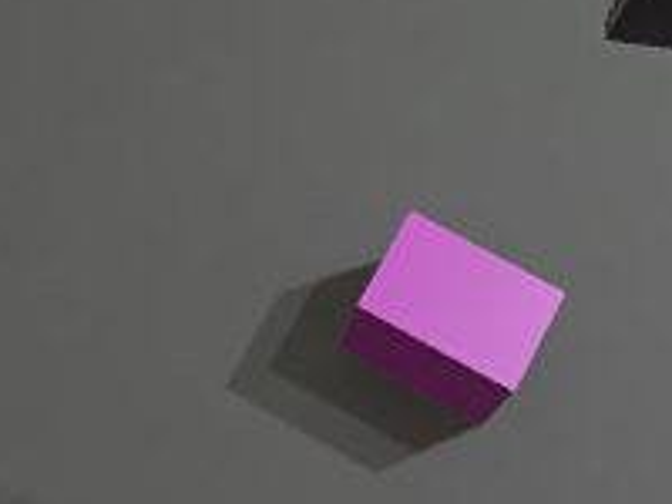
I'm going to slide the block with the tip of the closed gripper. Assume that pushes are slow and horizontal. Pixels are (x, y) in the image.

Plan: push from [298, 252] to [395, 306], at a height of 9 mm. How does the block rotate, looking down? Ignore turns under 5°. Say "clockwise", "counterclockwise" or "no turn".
no turn
